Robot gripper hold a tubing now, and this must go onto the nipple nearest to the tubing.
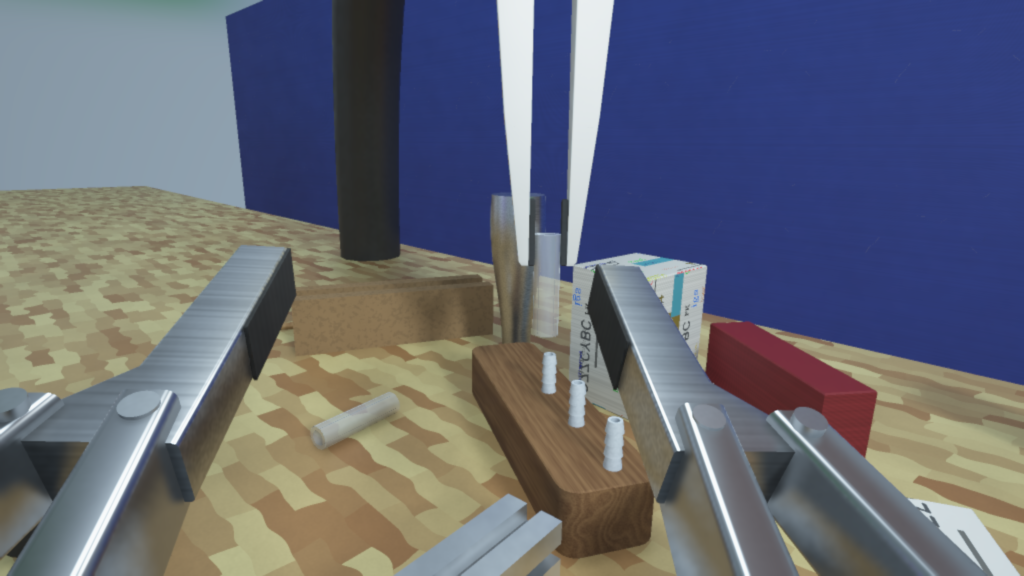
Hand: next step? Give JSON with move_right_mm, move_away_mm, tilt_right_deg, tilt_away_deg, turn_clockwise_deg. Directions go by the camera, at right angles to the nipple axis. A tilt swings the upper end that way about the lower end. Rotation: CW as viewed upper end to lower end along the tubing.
{"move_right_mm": 2.1, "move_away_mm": 0.7, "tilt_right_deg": 0, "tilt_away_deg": -3, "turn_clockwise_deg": 0}
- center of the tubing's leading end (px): [545, 334]
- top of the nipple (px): [549, 354]
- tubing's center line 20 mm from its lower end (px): [546, 286]
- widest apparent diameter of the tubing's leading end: 25 px
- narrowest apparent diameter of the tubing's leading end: 7 px
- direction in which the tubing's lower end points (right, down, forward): [-0.01, 0.98, 0.19]
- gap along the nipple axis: 8.8 mm
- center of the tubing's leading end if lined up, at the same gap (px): [550, 334]
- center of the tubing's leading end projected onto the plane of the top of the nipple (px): [544, 354]
